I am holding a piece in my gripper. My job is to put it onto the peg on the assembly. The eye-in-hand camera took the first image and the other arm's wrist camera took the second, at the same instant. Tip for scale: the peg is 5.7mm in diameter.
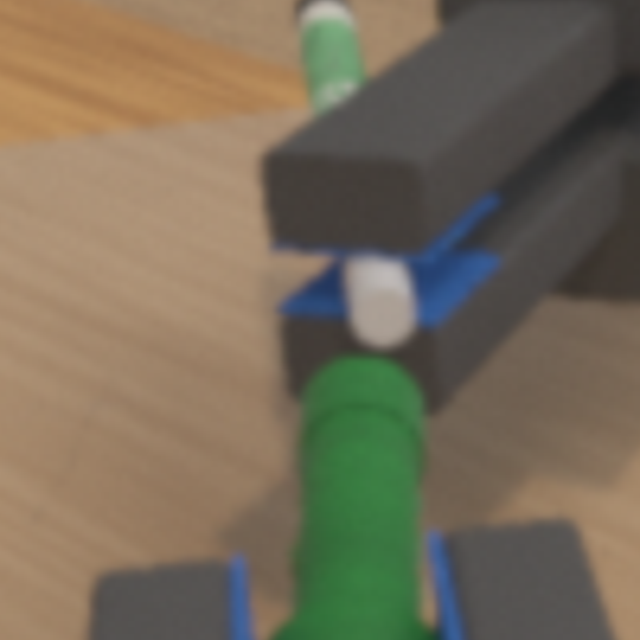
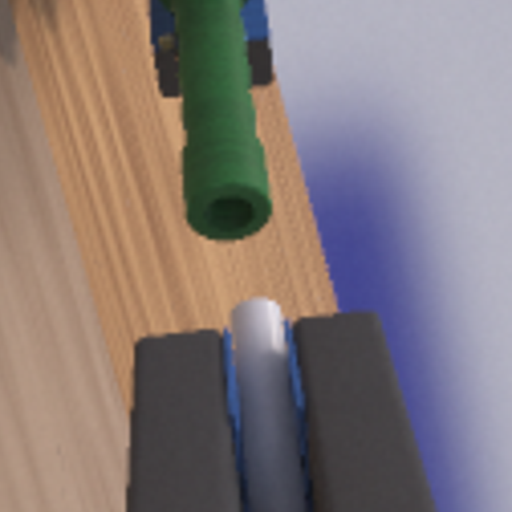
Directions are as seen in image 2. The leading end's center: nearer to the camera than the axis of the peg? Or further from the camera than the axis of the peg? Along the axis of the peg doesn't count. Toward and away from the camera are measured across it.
further
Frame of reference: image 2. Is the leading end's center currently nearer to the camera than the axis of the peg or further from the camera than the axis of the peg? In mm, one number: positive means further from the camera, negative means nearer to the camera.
3.3
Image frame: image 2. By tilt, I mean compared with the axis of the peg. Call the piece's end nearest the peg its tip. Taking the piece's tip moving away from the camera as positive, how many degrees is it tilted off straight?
-4°
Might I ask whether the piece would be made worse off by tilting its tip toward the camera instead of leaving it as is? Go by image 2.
Yes
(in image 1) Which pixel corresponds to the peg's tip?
(383, 316)
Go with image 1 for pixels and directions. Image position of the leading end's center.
(362, 412)
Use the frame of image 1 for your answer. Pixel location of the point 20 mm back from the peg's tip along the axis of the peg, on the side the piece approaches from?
(401, 405)
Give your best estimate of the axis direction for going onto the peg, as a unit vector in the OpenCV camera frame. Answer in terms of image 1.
[-0.10, -0.43, 0.90]
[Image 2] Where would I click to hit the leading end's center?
(229, 214)
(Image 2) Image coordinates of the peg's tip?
(255, 313)
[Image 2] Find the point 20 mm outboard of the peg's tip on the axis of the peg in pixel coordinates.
(238, 174)
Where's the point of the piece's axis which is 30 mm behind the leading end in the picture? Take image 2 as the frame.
(211, 48)
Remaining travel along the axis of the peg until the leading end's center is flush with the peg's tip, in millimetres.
16.8 mm
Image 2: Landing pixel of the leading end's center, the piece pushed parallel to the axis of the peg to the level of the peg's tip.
(242, 331)
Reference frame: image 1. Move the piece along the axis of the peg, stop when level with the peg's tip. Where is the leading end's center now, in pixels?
(350, 337)
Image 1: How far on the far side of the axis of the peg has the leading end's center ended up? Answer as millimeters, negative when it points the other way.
1.4
